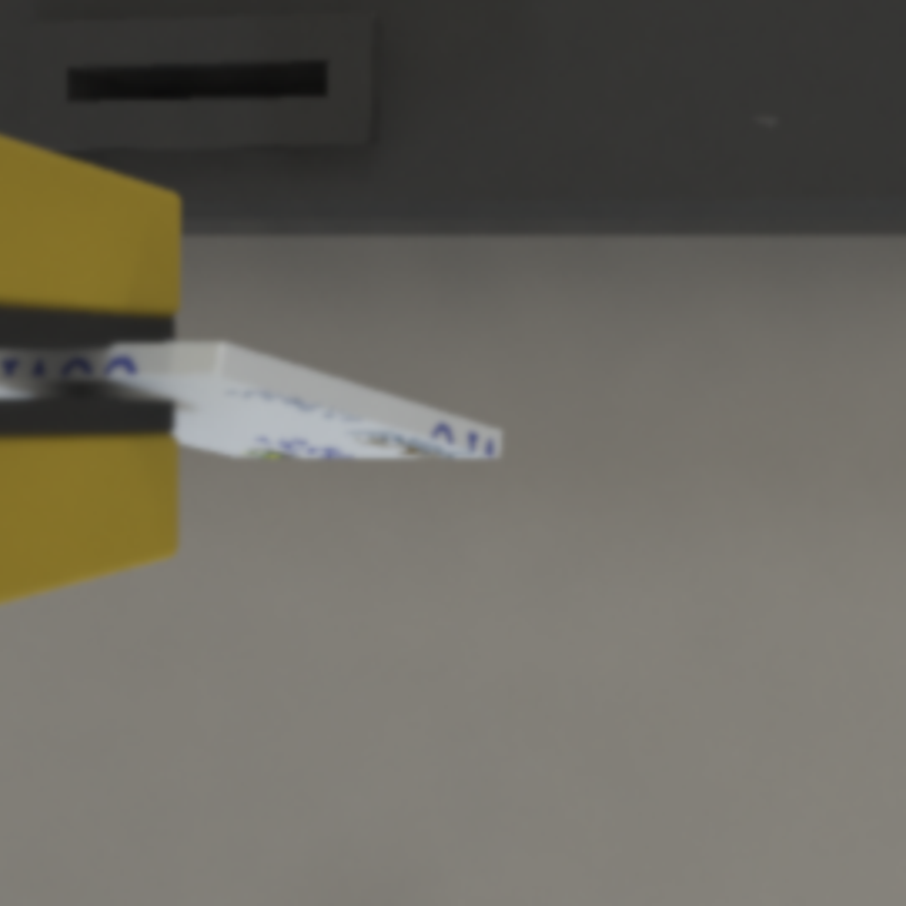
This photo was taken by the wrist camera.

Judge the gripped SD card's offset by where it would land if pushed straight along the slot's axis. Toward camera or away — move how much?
26 mm away from the camera.

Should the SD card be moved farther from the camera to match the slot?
Yes

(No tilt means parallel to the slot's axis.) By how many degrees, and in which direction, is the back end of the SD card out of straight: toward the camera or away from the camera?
10°, away from the camera

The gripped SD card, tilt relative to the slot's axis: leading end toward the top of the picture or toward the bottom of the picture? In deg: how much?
down, 9 degrees

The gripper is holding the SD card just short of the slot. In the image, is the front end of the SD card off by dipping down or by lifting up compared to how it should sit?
down

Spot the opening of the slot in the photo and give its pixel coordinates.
[195, 81]

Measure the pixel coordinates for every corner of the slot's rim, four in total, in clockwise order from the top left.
[67, 66], [328, 60], [327, 96], [67, 101]

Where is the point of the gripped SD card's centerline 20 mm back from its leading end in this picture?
[193, 397]

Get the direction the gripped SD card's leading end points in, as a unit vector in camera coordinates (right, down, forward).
[0.38, 0.18, 0.91]

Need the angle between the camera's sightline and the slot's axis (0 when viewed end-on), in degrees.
33 degrees

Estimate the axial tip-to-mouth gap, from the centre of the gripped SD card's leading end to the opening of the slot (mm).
11 mm

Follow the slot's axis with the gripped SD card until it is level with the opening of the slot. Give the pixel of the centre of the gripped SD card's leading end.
[429, 442]

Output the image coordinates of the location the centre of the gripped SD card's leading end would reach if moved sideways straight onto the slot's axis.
[118, 57]
